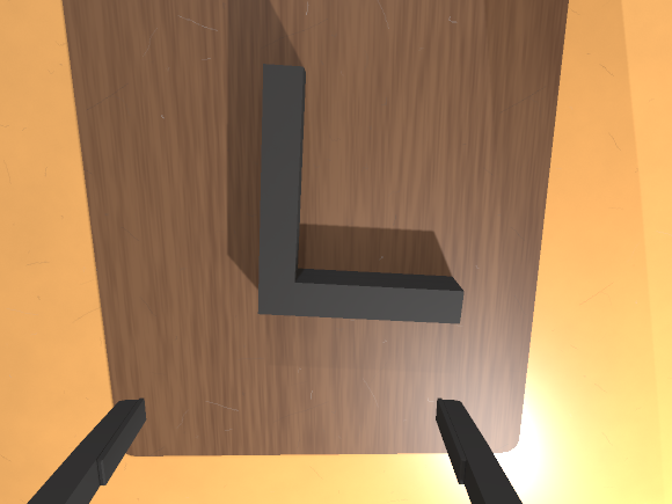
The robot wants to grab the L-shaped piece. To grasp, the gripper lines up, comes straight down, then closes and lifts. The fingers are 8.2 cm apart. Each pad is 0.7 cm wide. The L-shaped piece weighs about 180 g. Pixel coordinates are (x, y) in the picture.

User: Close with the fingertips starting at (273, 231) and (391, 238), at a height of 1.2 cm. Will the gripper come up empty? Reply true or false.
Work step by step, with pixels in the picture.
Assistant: Way in: a finger hits the L-shaped piece at (267, 243).
Answer: true
